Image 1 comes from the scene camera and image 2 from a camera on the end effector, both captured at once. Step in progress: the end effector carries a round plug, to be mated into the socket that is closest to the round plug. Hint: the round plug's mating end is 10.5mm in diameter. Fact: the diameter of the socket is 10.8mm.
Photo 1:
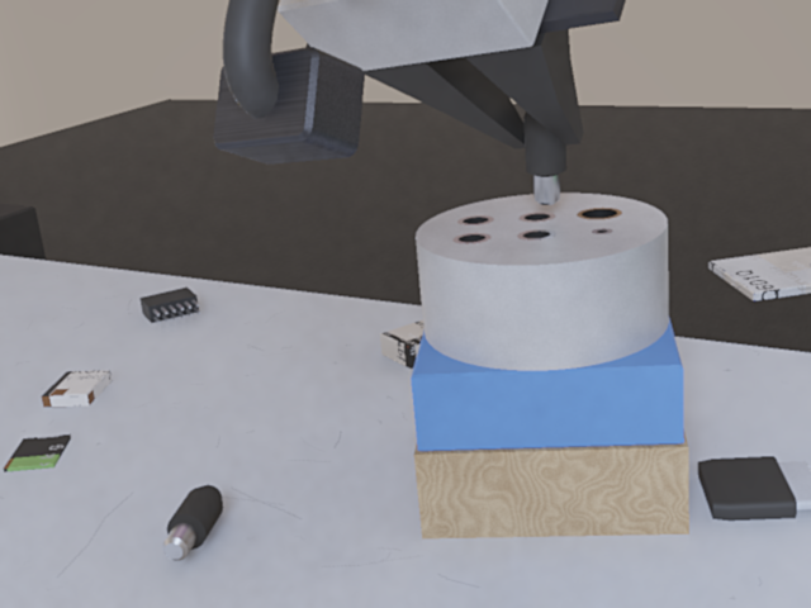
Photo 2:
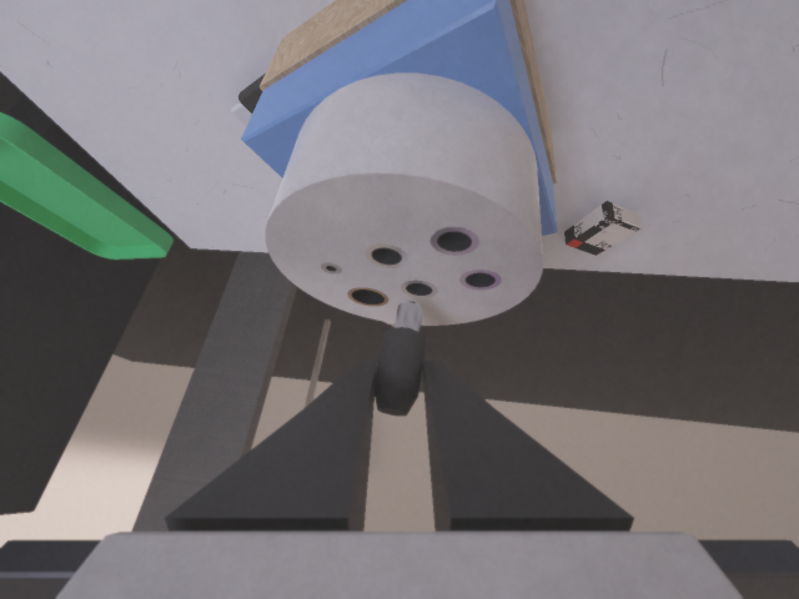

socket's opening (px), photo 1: x=537, y=217
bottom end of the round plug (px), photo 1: x=547, y=202
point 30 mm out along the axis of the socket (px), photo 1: x=533, y=144
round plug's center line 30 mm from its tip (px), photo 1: x=544, y=130
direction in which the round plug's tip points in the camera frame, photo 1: [0.09, 0.91, 0.41]
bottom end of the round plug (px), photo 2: x=411, y=305
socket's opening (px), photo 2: x=419, y=289
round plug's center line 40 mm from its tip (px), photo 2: x=393, y=404
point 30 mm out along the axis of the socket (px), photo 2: x=411, y=362
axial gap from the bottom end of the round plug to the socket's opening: 5.2 mm
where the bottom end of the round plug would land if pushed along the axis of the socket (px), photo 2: x=412, y=294
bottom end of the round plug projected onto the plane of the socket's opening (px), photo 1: x=548, y=214
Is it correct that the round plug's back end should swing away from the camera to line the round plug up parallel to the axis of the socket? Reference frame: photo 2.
yes
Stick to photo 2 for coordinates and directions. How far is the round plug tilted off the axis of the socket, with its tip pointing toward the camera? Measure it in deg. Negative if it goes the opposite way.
-3
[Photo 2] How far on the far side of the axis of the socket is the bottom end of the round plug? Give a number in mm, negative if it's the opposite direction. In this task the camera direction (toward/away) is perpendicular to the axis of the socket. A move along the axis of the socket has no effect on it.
4.7
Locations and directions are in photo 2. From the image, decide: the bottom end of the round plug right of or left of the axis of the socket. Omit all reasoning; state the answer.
left
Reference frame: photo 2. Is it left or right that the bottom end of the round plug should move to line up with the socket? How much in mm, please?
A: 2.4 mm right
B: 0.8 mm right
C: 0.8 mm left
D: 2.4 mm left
A
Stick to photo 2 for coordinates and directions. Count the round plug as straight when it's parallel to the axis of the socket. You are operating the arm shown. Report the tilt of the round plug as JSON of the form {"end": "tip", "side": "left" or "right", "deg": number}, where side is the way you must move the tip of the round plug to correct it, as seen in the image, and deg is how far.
{"end": "tip", "side": "left", "deg": 3}
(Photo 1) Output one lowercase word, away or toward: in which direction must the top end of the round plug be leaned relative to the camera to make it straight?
away
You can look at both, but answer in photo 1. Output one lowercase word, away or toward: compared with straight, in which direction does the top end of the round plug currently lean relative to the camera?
toward
